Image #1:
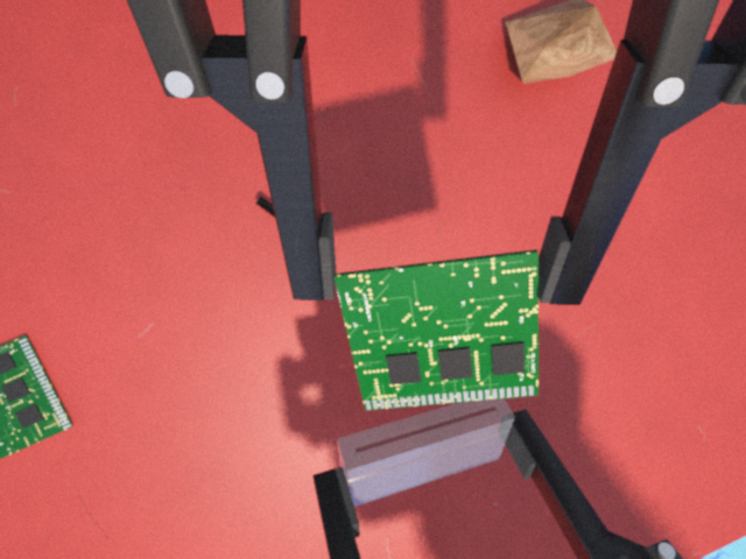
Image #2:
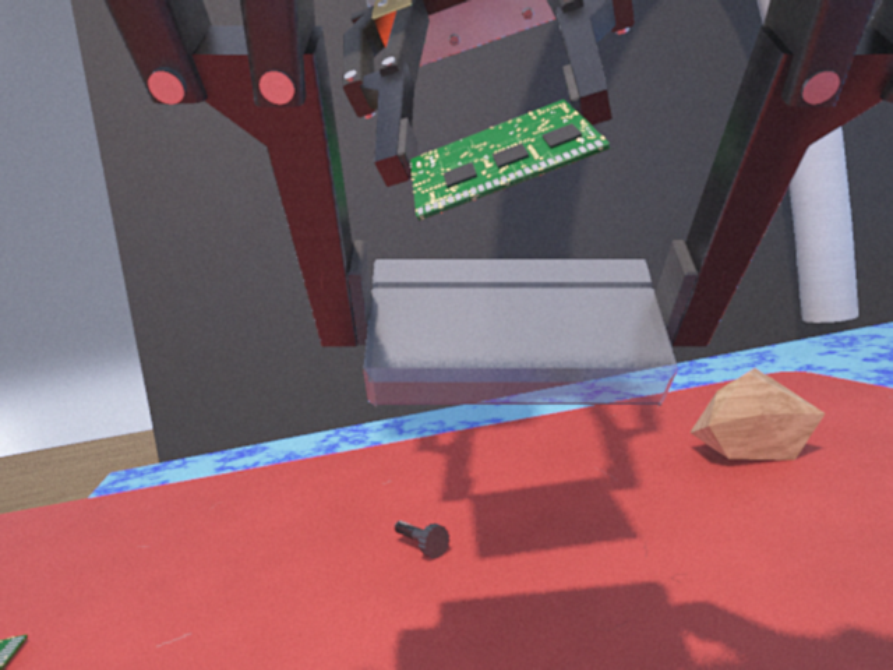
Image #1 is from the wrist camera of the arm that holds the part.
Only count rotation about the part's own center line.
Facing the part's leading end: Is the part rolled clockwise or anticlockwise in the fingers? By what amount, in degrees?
1° anticlockwise
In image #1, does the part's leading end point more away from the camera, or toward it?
away
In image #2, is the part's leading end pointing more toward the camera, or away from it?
toward
